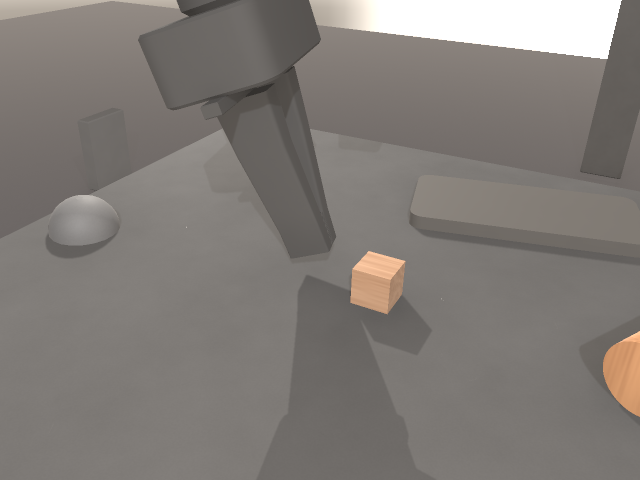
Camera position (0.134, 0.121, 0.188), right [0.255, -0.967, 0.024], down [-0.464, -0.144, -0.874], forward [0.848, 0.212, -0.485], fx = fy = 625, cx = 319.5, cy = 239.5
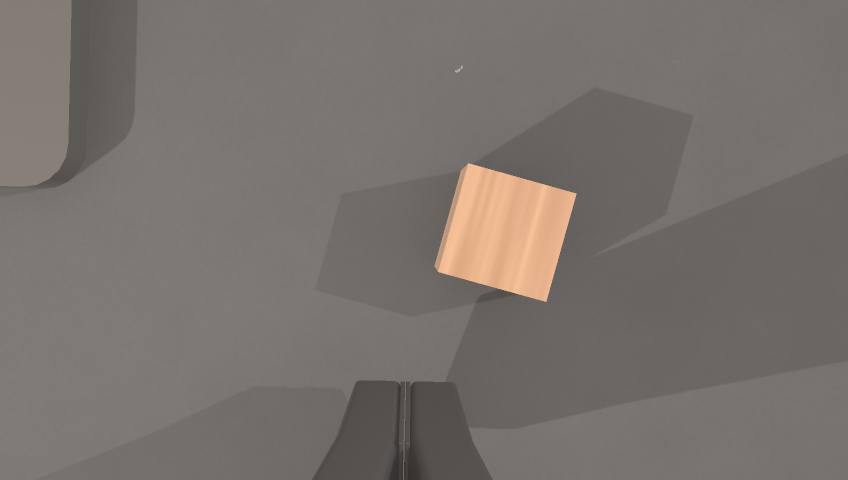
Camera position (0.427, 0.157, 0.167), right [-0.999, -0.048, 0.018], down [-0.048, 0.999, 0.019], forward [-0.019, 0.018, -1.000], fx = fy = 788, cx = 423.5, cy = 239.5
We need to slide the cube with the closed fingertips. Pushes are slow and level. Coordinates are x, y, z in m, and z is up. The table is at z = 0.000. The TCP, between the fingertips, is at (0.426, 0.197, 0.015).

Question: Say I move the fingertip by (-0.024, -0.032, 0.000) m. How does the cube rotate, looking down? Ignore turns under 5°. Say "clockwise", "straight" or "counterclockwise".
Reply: counterclockwise

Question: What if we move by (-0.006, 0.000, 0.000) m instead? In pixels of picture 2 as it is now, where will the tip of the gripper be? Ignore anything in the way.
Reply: (436, 434)

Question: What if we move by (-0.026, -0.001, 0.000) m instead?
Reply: (539, 433)

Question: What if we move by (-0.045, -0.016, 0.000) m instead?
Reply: (639, 362)
